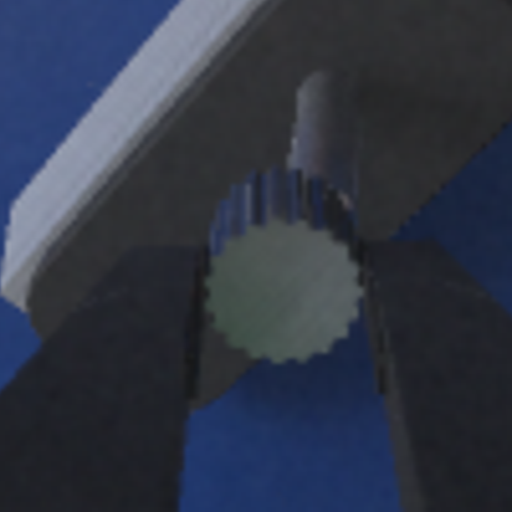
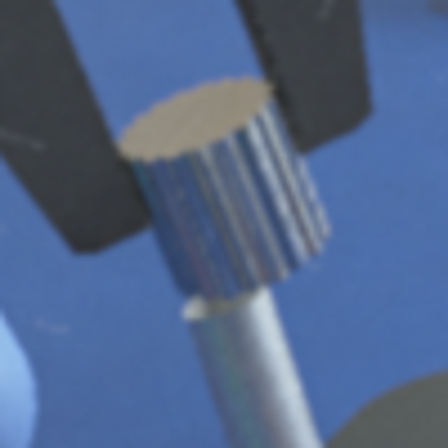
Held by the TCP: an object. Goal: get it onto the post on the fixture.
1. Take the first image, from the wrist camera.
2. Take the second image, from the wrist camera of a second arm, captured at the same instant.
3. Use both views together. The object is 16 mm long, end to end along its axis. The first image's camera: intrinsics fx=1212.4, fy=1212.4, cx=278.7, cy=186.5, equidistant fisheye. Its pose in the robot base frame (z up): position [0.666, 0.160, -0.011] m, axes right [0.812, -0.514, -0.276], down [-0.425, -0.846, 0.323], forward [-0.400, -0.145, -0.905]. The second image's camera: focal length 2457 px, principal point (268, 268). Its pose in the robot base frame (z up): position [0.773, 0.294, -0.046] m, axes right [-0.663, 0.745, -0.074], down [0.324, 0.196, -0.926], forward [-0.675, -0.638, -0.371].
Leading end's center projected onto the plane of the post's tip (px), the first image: (283, 226)
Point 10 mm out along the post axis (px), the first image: (313, 271)
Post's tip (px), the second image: (220, 286)
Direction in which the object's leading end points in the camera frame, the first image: [-0.01, -0.34, 0.94]
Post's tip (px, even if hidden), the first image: (317, 224)
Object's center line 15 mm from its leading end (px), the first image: (283, 288)
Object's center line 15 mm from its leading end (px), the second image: (198, 127)

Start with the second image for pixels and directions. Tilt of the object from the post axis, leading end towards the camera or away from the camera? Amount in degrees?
Away, 10°

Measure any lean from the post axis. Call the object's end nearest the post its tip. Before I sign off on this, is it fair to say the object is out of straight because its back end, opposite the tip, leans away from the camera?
No
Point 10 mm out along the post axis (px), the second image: (188, 194)

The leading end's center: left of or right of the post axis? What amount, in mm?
Right, 3.9 mm
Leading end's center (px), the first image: (282, 234)
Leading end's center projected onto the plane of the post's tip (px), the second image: (256, 272)
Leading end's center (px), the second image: (251, 256)
